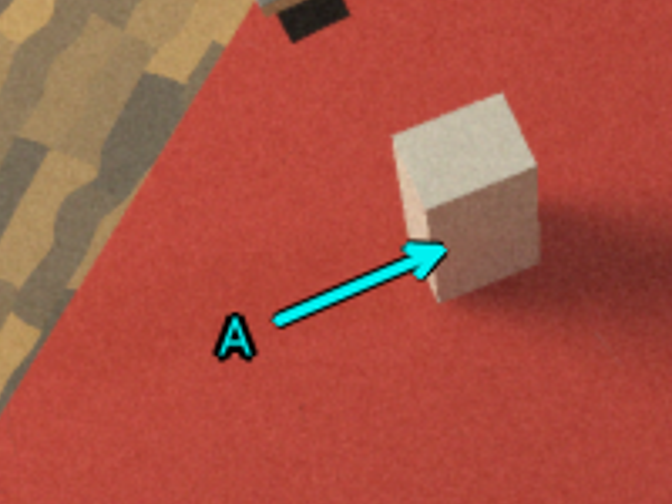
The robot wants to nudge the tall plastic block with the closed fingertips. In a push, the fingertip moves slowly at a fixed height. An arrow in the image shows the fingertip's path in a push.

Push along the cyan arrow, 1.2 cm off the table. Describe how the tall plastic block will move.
It slides along with almost no turn.
